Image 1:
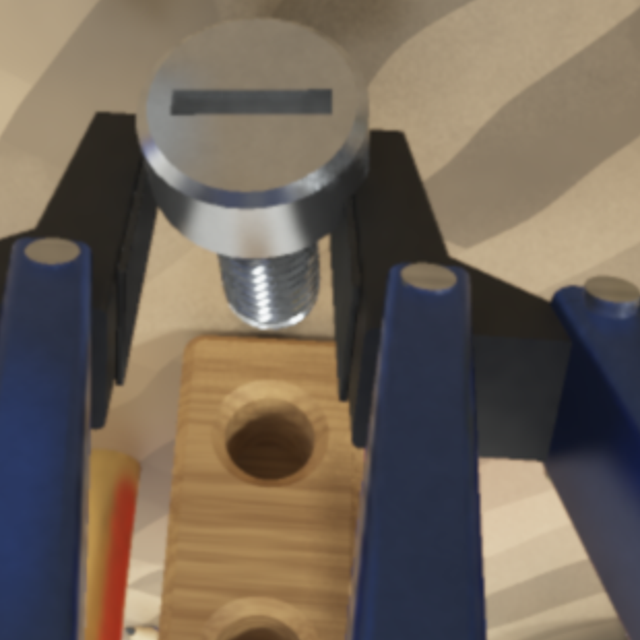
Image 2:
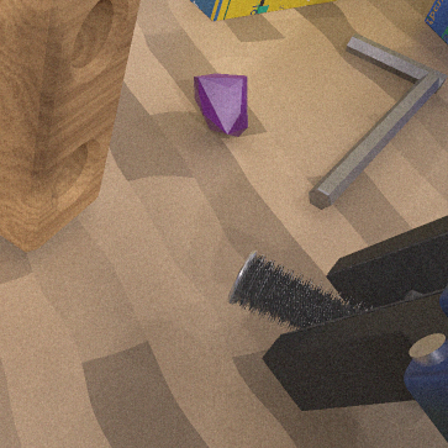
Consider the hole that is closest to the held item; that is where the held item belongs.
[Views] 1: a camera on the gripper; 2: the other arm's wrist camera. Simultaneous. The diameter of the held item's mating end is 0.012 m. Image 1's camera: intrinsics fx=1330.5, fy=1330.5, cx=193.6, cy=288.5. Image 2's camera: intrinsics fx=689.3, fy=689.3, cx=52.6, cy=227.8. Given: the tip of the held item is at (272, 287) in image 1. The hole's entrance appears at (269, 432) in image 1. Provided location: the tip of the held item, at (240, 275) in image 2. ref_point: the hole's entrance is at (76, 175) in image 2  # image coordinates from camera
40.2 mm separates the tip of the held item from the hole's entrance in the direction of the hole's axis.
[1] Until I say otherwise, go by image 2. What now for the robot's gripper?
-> Tilt the held item's rear end 5 degrees toward the bottom of the picture, pivoting on its tip. Shift the held item 0.8 mm to the near side. Then push it straight in.
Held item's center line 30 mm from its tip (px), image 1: (256, 149)
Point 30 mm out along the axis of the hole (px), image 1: (274, 333)
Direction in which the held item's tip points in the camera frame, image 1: [0.10, 0.47, 0.88]
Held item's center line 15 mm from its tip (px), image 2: (314, 312)
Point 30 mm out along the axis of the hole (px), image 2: (195, 248)
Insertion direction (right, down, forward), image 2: [-0.78, -0.51, 0.37]
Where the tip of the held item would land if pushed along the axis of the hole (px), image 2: (77, 176)
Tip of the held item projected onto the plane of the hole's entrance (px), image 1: (266, 428)
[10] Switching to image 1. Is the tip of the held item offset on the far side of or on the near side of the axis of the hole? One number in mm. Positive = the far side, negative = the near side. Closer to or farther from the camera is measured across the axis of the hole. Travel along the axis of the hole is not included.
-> 0.6
